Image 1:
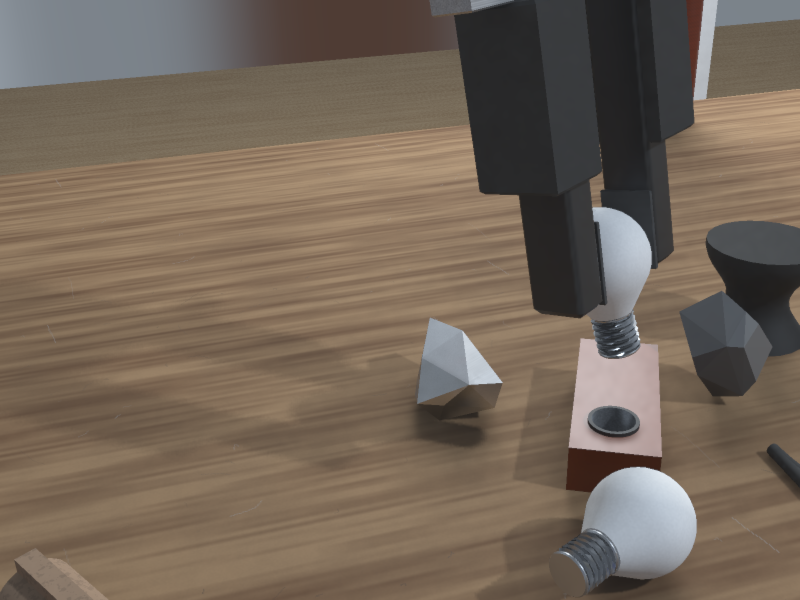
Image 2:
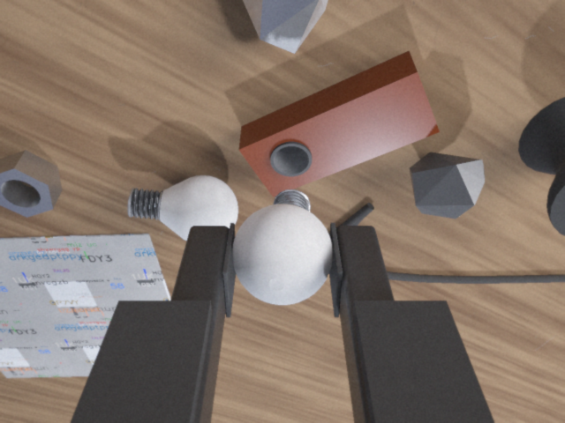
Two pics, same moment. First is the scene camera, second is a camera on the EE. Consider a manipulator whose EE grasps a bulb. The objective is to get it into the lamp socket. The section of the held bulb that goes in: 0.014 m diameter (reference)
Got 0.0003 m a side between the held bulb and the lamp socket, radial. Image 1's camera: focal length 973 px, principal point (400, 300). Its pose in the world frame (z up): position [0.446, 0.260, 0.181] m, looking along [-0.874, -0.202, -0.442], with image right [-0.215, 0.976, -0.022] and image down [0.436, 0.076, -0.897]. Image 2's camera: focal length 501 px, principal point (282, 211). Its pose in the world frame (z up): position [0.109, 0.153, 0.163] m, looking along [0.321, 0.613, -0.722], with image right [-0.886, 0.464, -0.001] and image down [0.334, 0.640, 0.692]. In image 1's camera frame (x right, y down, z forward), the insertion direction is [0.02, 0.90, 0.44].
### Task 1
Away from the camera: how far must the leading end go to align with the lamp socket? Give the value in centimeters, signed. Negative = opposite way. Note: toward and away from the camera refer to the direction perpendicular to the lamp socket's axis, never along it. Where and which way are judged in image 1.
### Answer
-0.01
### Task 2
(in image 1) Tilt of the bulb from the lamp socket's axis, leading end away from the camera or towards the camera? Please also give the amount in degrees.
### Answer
0.5° towards
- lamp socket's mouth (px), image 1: (613, 419)
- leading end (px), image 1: (619, 349)
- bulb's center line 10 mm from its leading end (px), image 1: (613, 321)
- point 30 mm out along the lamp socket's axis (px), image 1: (620, 340)
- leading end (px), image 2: (292, 204)
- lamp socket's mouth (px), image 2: (291, 160)
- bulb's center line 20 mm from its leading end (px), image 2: (286, 233)
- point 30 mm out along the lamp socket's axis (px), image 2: (292, 211)
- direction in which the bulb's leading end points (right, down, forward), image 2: [0.11, -0.49, 0.86]
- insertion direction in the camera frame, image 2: [0.00, -0.69, 0.72]
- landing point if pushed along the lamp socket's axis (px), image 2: (291, 160)
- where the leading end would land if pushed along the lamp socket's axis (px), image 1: (613, 419)
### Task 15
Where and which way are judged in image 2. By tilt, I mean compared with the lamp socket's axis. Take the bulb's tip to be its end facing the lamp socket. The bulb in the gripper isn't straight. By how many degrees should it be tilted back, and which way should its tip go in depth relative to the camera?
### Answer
14.3°, tip toward the camera
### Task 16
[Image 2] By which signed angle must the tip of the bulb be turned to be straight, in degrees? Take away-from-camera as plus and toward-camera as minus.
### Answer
-14.3°
